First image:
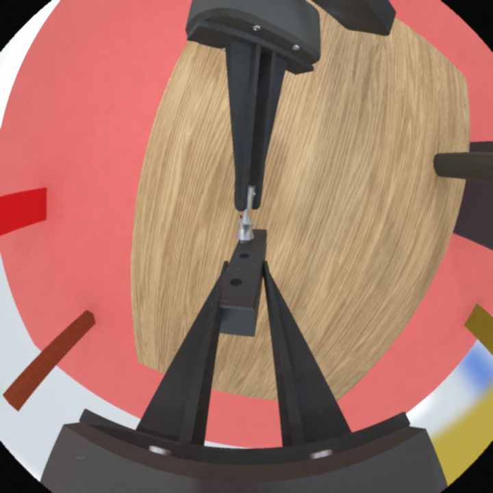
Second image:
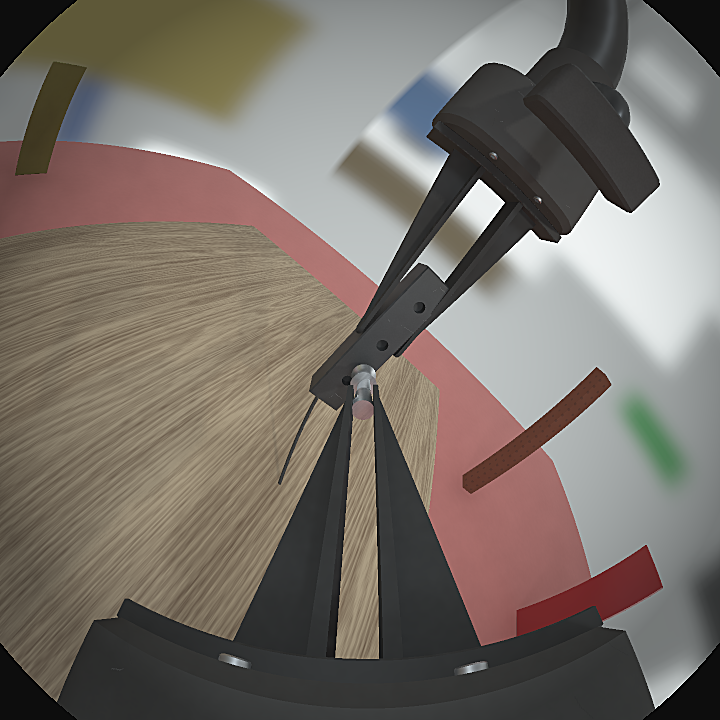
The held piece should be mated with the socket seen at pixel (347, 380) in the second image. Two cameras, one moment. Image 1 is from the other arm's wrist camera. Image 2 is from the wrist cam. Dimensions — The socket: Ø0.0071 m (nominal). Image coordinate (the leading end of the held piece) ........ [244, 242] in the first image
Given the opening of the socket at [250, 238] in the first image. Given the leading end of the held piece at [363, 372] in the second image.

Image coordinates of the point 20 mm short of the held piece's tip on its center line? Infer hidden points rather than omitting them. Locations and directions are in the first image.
[246, 218]
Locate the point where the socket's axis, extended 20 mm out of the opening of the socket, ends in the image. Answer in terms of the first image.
[249, 215]
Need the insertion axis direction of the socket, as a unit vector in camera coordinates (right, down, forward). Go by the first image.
[0.02, 0.89, 0.45]
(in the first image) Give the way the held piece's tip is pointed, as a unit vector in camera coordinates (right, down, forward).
[-0.07, 0.89, 0.46]
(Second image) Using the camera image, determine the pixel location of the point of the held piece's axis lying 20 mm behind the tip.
[363, 386]
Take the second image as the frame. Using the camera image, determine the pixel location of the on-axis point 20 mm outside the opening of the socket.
[348, 397]
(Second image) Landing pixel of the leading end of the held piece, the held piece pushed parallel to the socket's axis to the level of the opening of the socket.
[363, 371]
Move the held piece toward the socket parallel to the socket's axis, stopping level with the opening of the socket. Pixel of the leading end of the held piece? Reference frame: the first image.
[244, 243]
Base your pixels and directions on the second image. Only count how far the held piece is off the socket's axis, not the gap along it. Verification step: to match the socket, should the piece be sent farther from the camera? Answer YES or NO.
YES
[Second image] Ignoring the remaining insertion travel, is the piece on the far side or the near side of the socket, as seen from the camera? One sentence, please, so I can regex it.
It is on the near side.
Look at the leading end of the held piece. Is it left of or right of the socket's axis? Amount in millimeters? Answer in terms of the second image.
right, 10 mm
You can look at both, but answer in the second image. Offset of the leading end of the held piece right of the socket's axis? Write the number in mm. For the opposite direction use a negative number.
10
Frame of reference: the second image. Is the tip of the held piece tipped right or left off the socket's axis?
right
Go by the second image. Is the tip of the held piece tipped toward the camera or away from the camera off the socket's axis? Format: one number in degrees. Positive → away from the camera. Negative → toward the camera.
4
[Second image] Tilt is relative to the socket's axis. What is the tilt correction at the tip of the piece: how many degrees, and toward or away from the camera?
4° toward the camera
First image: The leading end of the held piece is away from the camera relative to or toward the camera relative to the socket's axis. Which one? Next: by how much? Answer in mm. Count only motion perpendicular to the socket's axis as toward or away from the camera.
toward, 11 mm
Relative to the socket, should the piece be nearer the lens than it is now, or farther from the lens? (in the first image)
Farther
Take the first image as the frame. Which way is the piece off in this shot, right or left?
It's off to the left.
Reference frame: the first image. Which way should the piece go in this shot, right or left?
It should go right.
